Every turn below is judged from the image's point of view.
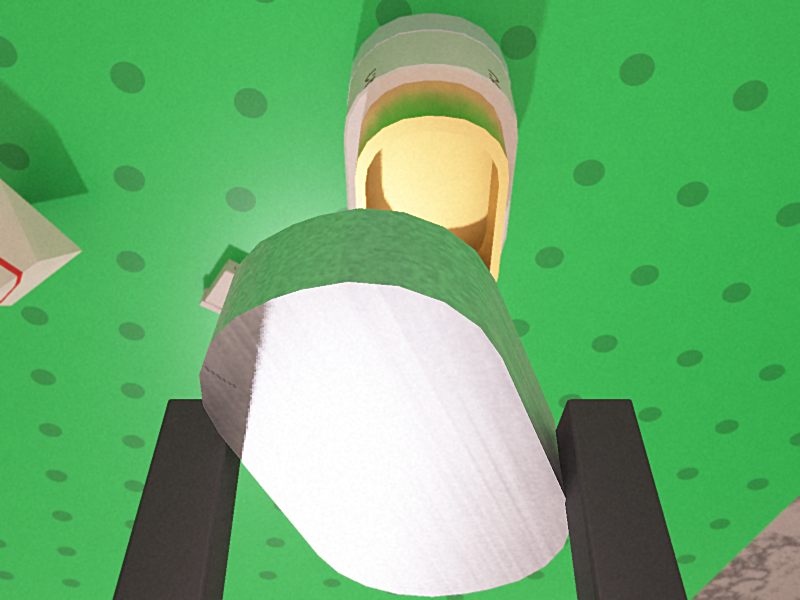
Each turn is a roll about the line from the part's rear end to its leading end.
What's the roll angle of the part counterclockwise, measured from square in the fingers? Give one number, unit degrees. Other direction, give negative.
23
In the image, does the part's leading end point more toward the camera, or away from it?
Away
